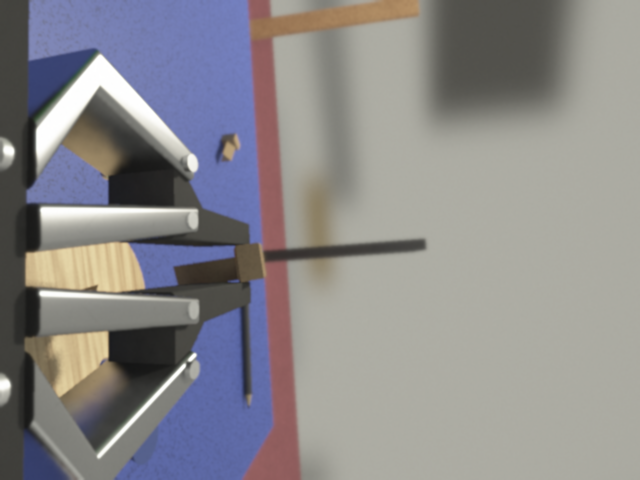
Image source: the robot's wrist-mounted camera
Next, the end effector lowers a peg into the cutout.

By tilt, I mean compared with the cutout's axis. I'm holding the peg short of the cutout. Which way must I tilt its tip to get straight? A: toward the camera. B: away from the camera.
B
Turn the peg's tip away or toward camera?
away
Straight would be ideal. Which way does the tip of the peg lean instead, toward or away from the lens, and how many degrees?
Toward the lens, 16°
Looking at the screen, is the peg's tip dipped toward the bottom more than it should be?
Yes
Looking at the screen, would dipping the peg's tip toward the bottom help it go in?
No
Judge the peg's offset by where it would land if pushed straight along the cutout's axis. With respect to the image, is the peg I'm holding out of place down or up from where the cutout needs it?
up
